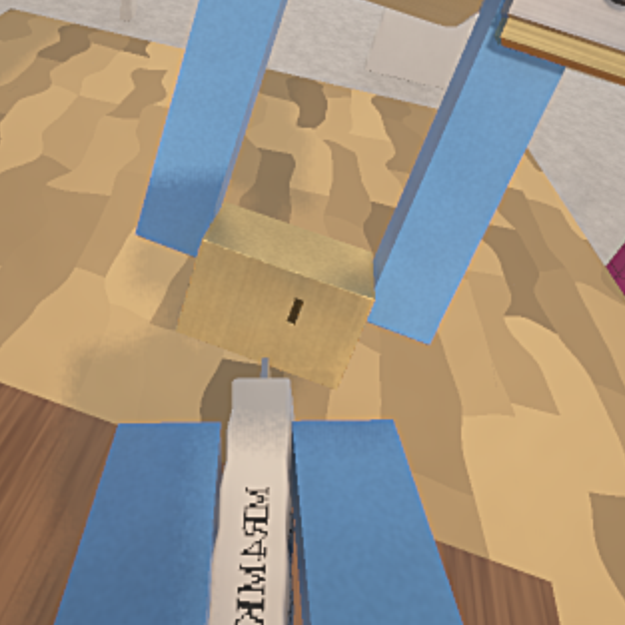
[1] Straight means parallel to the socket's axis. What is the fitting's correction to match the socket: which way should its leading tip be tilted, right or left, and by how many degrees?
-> Right, 7 degrees
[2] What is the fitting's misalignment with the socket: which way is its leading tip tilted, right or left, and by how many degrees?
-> Left, 7 degrees
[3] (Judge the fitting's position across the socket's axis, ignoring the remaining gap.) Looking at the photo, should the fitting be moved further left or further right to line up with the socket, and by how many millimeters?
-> Further right, 2.5 mm
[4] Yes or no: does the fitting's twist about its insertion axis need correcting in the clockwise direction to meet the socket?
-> Yes
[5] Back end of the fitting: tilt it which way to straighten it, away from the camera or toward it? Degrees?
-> Toward the camera, 10°
